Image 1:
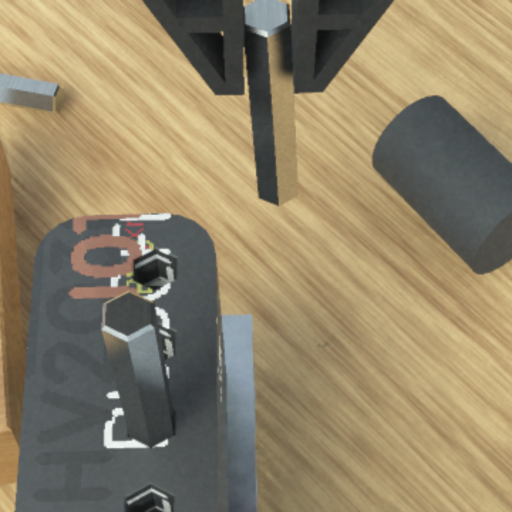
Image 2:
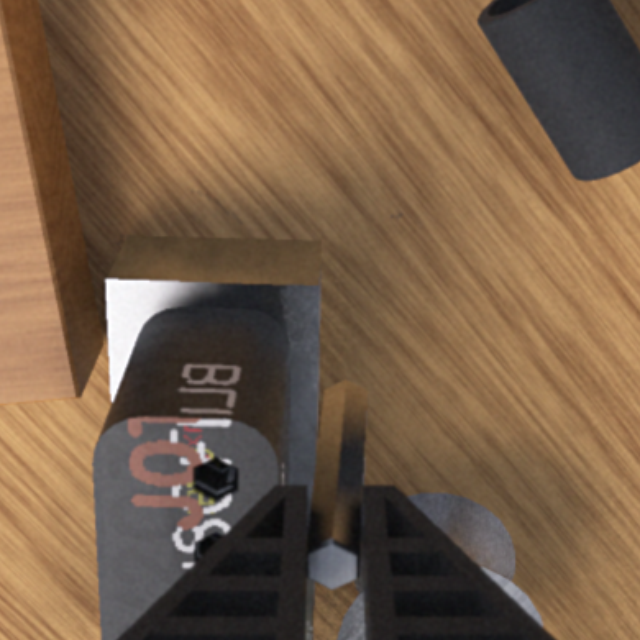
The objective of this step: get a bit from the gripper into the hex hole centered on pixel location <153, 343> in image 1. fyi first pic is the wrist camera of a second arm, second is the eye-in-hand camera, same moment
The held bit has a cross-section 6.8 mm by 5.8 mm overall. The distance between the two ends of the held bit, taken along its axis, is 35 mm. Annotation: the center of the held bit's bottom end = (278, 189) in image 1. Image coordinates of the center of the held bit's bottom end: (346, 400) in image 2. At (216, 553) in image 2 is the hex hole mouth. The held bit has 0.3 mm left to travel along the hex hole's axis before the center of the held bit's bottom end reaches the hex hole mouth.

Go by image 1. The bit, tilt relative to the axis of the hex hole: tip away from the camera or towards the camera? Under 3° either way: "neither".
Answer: neither
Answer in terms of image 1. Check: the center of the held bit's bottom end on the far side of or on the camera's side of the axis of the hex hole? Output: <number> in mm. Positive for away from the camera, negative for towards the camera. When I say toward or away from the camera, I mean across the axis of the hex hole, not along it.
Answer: 24.1
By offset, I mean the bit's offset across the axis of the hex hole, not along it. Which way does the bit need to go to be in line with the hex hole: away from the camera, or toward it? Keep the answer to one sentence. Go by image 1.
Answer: It needs to go toward the camera.
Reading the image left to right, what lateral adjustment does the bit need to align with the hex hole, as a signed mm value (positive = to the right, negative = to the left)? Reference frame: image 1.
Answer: -19.4 mm
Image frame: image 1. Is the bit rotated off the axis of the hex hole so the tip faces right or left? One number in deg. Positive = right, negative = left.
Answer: 2
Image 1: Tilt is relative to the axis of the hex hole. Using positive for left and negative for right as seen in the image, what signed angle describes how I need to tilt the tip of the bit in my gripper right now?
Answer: 2°
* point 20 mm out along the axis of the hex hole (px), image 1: (137, 260)
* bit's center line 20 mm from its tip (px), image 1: (271, 98)
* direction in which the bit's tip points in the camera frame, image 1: [0.03, 0.46, 0.89]
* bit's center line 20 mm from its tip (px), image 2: (339, 484)
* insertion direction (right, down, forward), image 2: [0.02, -0.33, 0.94]
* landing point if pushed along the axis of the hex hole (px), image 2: (346, 399)
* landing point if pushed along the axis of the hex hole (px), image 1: (278, 190)
